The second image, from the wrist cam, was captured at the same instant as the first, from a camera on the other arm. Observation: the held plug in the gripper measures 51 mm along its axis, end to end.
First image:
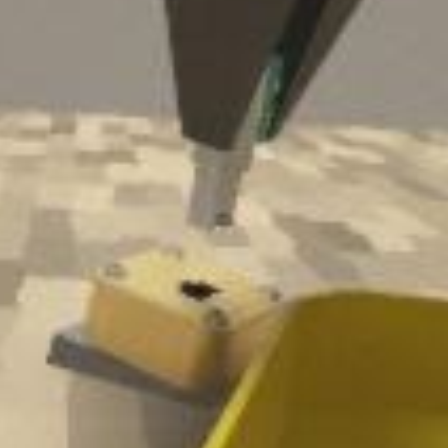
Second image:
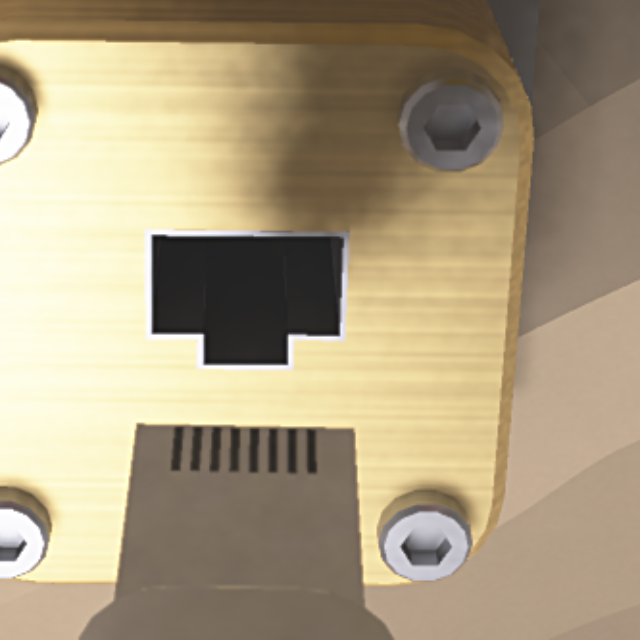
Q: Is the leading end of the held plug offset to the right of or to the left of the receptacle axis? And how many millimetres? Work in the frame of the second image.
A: 0 mm

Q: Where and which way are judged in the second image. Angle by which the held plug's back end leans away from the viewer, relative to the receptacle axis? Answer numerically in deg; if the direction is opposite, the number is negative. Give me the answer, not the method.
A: 5

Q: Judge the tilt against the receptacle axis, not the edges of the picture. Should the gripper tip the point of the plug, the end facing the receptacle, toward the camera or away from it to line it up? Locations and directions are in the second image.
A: Away from it

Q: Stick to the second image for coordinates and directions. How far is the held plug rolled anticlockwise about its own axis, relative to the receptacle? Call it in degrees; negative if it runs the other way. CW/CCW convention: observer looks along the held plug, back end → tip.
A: 0

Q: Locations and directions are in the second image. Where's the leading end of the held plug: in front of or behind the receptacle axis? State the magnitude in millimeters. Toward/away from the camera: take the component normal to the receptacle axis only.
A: Behind, 2 mm

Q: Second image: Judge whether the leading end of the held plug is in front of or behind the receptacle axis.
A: Behind

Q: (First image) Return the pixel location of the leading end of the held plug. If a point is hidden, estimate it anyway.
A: (210, 225)

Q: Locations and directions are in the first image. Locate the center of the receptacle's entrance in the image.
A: (199, 290)

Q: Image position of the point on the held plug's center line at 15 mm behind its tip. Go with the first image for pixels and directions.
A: (220, 167)

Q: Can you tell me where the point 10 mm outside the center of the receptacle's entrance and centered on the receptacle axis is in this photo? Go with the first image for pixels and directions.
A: (208, 255)

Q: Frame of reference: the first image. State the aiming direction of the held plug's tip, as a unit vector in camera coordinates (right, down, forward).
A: [-0.16, 0.96, 0.23]

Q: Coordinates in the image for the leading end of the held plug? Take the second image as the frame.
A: (244, 471)

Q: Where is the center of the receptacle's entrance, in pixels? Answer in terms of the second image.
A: (246, 285)

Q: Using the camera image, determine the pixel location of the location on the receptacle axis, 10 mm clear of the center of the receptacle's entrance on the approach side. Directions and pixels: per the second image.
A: (246, 369)

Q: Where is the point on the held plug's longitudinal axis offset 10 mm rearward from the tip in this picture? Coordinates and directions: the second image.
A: (240, 607)

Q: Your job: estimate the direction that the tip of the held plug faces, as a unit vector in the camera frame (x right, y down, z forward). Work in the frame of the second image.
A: [0.01, -0.45, 0.90]

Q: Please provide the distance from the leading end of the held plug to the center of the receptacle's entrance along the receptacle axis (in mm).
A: 18 mm

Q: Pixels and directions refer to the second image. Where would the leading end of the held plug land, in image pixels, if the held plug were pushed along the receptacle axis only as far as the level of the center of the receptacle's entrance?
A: (244, 310)

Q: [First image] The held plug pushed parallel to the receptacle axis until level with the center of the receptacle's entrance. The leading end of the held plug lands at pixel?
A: (194, 288)

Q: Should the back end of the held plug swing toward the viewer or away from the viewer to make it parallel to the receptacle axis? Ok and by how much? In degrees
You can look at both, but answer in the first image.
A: Toward, 3 degrees

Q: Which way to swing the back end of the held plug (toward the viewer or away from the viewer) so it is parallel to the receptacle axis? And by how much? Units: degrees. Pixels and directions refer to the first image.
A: Toward, 3 degrees
